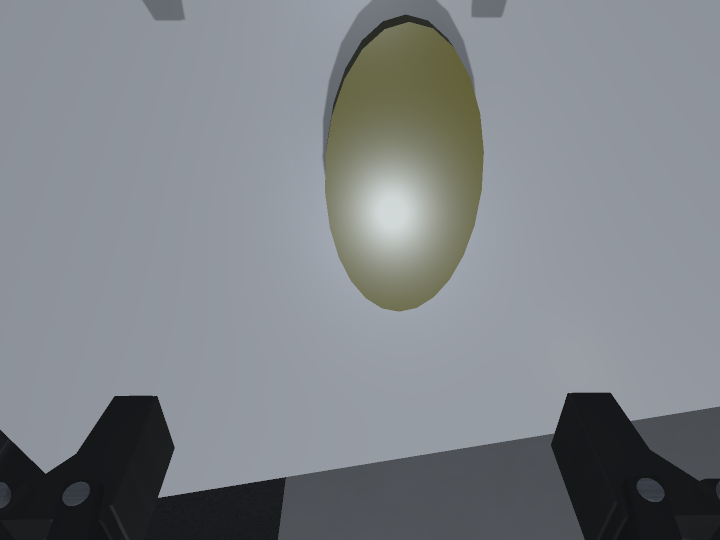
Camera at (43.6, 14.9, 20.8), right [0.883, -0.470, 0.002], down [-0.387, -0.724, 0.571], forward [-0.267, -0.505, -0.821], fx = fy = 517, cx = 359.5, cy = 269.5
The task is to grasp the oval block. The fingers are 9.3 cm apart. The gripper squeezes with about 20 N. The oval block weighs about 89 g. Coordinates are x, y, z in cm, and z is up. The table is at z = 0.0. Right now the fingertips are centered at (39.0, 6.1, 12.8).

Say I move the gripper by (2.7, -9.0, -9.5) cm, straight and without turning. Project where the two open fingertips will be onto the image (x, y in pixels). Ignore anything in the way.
(404, 350) and (606, 348)

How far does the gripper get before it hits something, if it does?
All the way
